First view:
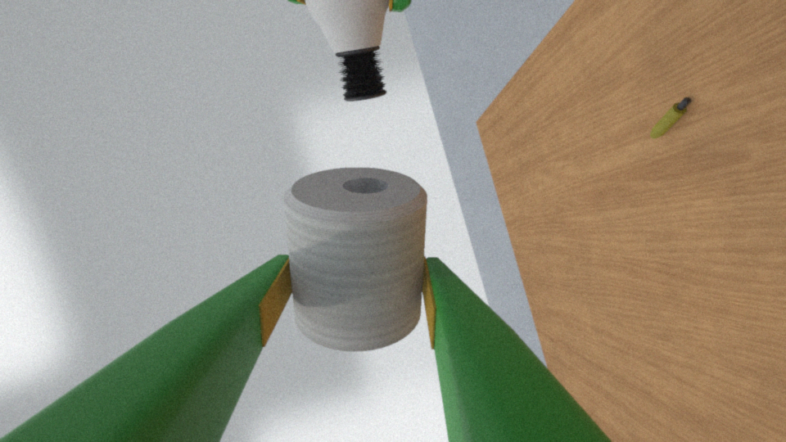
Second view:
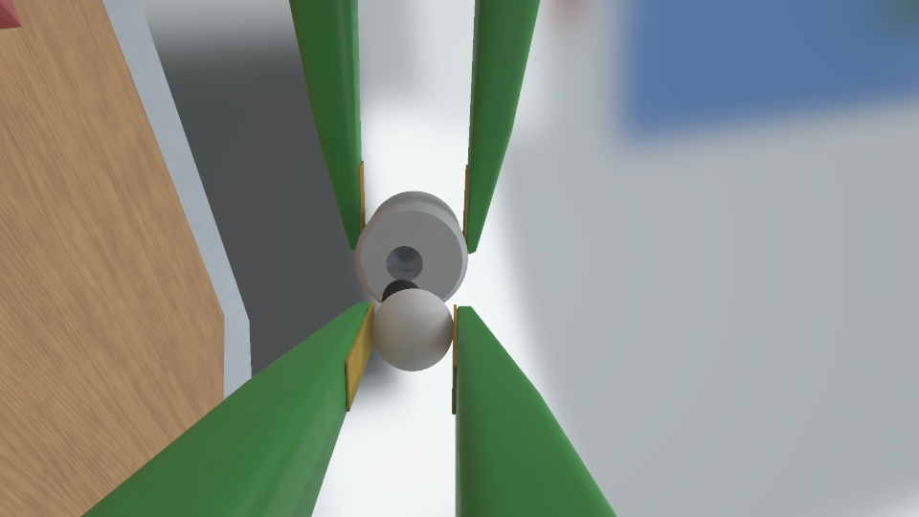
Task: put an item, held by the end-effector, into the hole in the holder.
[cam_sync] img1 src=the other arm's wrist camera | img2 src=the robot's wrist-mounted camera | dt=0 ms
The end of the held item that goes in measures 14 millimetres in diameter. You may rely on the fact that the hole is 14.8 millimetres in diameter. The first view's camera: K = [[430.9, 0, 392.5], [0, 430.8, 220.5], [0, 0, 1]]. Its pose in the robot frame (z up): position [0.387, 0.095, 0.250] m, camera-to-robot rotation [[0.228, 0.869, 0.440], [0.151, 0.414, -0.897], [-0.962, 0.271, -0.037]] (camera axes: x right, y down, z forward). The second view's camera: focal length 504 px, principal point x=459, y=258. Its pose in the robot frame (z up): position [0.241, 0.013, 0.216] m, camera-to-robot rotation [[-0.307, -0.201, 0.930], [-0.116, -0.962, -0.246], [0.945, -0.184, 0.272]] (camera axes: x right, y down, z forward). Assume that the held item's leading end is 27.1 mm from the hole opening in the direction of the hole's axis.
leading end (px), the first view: x=365, y=97
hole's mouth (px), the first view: x=365, y=185
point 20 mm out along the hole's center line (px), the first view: x=365, y=123
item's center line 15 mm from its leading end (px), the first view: x=356, y=45
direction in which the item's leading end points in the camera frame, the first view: [0.15, 0.91, 0.39]
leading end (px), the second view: x=401, y=296
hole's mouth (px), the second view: x=404, y=263
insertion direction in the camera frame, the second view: [-0.06, -0.24, 0.97]
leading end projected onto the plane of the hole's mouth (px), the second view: x=404, y=275
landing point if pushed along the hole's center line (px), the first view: x=366, y=180

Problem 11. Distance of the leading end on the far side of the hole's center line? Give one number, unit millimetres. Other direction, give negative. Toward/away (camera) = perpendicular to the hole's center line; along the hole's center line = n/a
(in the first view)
5.0

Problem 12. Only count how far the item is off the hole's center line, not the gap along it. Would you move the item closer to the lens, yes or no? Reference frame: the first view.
Yes

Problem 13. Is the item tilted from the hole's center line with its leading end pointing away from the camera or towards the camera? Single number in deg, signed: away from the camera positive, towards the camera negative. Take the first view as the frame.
-2

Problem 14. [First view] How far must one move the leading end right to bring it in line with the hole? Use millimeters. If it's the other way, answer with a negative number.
-0.2

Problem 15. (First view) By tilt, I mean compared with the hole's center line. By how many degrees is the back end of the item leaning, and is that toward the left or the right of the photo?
10°, toward the left.

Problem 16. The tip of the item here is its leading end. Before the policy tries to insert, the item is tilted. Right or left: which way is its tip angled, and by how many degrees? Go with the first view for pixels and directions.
Right, 10 degrees
